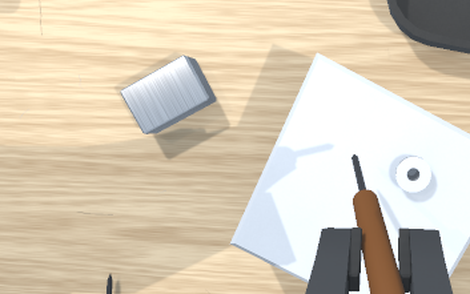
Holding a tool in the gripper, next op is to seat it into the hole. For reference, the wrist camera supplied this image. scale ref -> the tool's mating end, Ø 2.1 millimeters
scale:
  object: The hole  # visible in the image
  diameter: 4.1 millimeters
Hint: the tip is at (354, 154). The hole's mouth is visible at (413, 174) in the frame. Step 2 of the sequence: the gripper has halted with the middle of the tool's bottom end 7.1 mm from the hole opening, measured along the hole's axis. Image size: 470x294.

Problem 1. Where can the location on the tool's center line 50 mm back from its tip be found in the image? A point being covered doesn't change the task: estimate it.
(374, 238)
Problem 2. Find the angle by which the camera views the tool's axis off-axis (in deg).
22.7°
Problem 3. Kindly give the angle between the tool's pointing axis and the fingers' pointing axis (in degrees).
12.4°
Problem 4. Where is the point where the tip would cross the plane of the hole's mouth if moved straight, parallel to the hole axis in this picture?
(355, 153)
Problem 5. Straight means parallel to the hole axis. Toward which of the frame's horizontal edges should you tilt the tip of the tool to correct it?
Toward the bottom edge
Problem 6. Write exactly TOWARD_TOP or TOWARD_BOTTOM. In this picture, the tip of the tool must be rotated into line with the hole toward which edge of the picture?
TOWARD_BOTTOM
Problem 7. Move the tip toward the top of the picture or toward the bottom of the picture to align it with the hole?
down
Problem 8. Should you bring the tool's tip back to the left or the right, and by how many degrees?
The right, 9.2°
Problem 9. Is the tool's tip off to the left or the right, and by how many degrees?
The left, 9.2°
